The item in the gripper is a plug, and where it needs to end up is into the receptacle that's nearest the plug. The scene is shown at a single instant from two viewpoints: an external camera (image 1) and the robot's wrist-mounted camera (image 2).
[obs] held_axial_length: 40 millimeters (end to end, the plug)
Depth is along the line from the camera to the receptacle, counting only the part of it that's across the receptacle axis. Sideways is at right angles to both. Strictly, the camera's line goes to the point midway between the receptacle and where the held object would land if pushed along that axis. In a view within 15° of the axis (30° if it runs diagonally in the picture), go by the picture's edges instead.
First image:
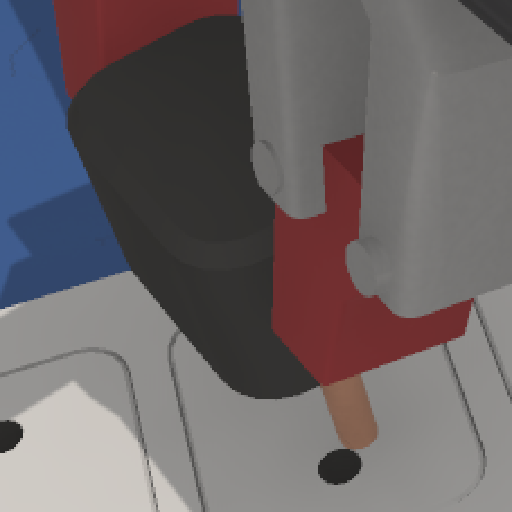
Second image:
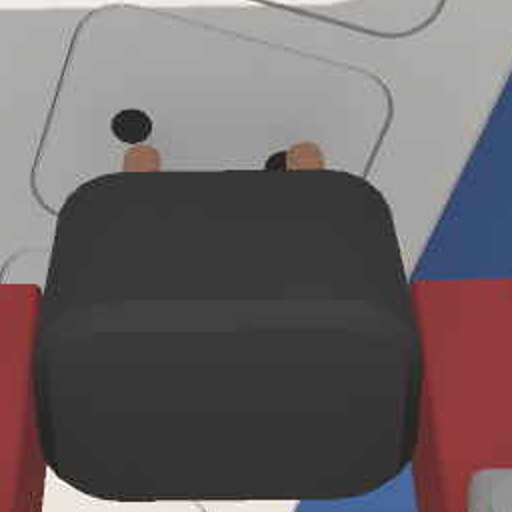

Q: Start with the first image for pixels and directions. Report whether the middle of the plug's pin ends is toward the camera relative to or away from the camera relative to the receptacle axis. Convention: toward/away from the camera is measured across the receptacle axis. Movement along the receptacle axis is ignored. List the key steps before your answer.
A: The first image: tip at (315, 385), receptacle at (321, 402)
The second image: tip at (223, 156), receptacle at (208, 147)
Let g be the gap along the axis, d the offset away from the first image's camera, and s the offset to the right in the first image
s ≈ 0.0 mm
In the first image it looks 2.1 mm out along the axis: 0.65 g + 0.76 d = 2.1
In the second image it looks 1.7 mm across the axis (right is positive): 0.97 d - 0.26 s = 1.7
Solving: g = 1.2 mm, d = 1.8 mm
=> Away
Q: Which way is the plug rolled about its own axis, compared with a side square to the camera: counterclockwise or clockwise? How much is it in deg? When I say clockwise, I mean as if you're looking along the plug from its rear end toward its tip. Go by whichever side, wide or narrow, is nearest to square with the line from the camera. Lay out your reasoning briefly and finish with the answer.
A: Across its tip, its midline runs from (299, 394) to (330, 375)
Square to the camera, that would run from (297, 391) to (332, 379)
So it's rolled about 16° counterclockwise
=> Counterclockwise, 16 degrees
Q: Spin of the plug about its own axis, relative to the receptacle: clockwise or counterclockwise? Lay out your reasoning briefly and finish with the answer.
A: Across its tip, its midline runs from (299, 394) to (330, 375)
Matched to the receptacle, that would run from (297, 390) to (333, 379)
So it's rolled about 19° counterclockwise
=> Counterclockwise
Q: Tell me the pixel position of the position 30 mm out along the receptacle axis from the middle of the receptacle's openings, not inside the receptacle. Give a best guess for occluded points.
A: (253, 216)
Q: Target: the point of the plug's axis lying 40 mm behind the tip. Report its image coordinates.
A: (221, 121)
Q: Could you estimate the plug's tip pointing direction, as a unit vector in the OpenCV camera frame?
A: [0.11, 0.62, 0.77]
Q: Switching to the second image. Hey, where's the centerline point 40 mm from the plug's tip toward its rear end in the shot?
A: (227, 419)
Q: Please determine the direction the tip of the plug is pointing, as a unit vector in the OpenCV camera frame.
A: [0.00, -0.42, 0.91]
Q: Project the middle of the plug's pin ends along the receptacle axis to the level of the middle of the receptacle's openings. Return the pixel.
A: (223, 150)
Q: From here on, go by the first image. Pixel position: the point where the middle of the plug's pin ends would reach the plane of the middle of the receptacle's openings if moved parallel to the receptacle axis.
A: (317, 391)
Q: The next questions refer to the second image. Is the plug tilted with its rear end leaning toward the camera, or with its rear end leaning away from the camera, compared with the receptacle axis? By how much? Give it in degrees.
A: 0 degrees
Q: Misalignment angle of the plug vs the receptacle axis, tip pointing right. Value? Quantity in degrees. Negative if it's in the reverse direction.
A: 0
